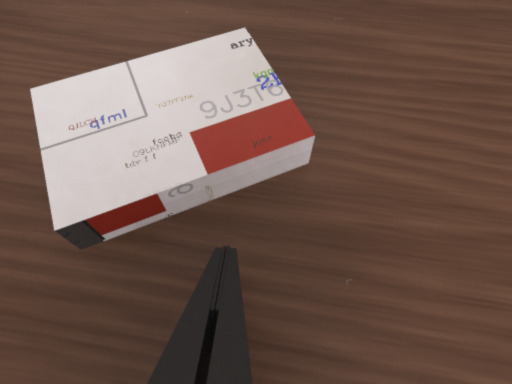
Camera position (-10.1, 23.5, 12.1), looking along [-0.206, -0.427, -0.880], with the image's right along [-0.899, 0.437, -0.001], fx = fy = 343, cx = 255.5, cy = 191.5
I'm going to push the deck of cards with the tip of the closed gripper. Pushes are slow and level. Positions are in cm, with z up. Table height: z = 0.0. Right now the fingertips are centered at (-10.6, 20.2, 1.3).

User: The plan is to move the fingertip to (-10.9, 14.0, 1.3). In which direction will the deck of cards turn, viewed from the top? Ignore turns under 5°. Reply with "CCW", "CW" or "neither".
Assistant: neither

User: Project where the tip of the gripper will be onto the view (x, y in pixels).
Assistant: (169, 123)

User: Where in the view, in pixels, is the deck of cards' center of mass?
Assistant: (171, 126)

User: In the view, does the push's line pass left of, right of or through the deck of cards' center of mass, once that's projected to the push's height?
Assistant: Through it
